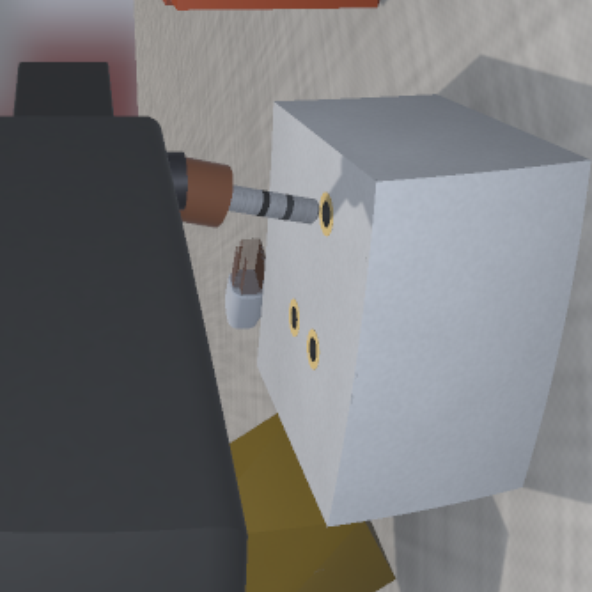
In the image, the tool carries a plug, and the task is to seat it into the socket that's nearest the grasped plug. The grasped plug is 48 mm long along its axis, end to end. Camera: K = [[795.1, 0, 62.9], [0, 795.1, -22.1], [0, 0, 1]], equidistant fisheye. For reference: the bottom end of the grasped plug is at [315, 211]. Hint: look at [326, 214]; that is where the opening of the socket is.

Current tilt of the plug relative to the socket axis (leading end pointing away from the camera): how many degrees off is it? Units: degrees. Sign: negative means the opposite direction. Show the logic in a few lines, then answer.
If it were straight, the plug would be seen about 73° from end-on
It's seen about 64° from end-on
Its tail end leans 73 - 64 = 9° nearer to the camera, so its leading end points further from the camera
So: 9
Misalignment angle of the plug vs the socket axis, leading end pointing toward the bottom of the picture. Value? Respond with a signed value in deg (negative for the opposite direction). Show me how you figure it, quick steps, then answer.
Leading end at [315, 211]
10 mm back along its center line: [248, 201]
If it were straight, that would be at [244, 216]
The difference has a component of 14.7 px toward the top of the picture
At about 7.45 px/mm, that's 14.7 / 7.45 = 2.0 mm
Its tail end leans asin(2.0 / 10) = 12° that way, so its leading end points toward the bottom of the picture
So: 12
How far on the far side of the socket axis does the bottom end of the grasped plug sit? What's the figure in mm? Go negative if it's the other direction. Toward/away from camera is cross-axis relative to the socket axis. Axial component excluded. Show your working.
Leading end at [315, 211], socket at [326, 214]
Gap along the axis ≈ 1.5 mm
Pushed straight in, it lands at [325, 211]
Its miss has a component of 0.4 px further from the camera
Scale that way ≈ 2.27 px/mm
Offset = 0.4 / 2.27 = 0.2 mm
So: 0.2
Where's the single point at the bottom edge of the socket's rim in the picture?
[326, 227]
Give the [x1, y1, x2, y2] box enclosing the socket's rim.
[322, 200, 330, 227]
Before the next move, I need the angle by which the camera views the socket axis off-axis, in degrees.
72
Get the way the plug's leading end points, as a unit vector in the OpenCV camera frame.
[0.97, 0.23, 0.08]
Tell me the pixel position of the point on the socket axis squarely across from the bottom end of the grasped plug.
[316, 214]
